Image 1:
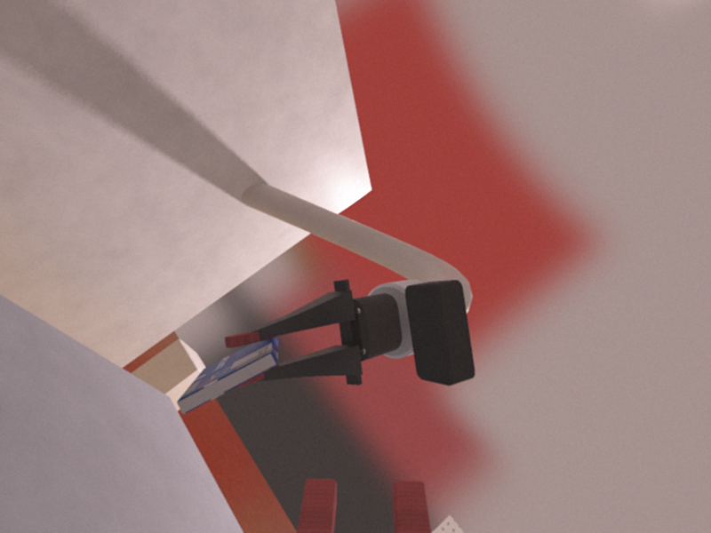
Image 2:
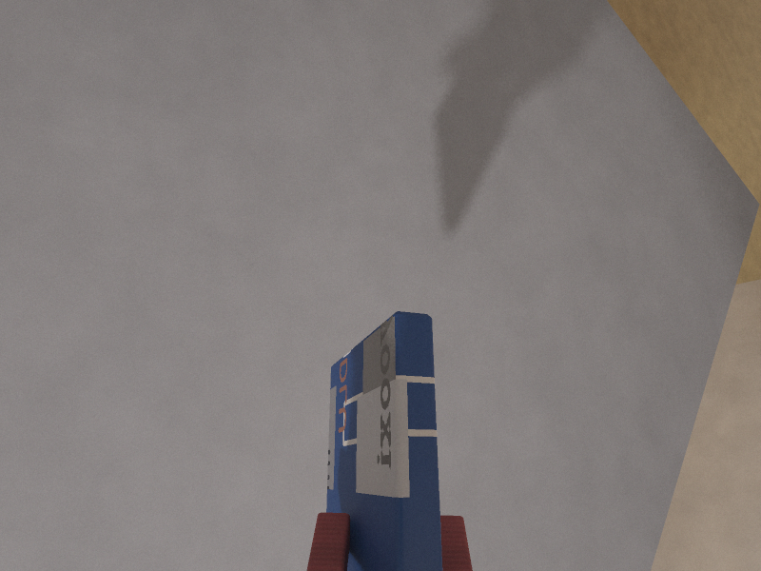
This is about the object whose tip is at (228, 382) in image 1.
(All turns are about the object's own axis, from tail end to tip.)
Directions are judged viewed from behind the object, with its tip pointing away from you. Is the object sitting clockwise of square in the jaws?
Yes

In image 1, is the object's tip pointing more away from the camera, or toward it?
Toward
